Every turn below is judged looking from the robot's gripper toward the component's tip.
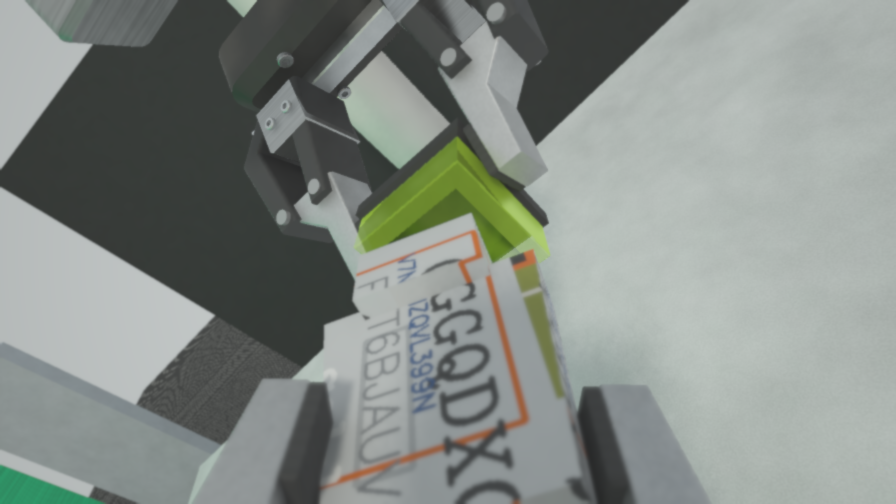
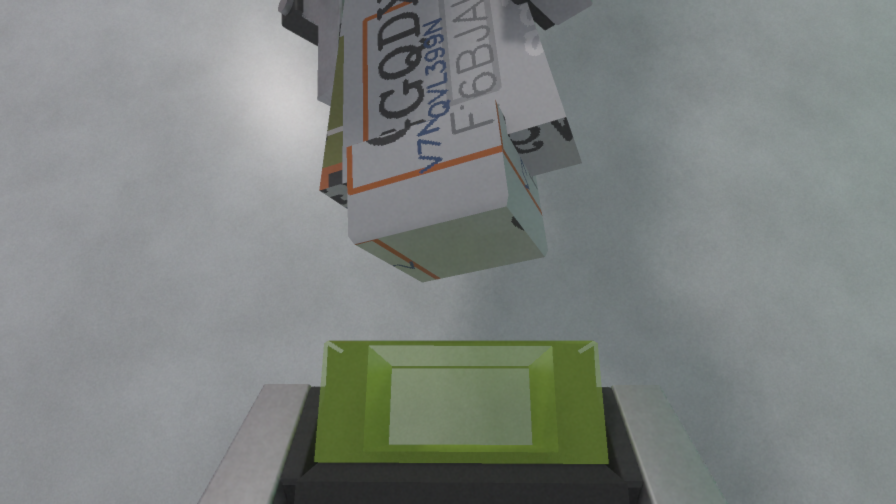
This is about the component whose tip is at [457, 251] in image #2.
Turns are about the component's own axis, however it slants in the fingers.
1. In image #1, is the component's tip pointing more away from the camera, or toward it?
Away
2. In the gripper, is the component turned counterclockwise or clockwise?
Counterclockwise
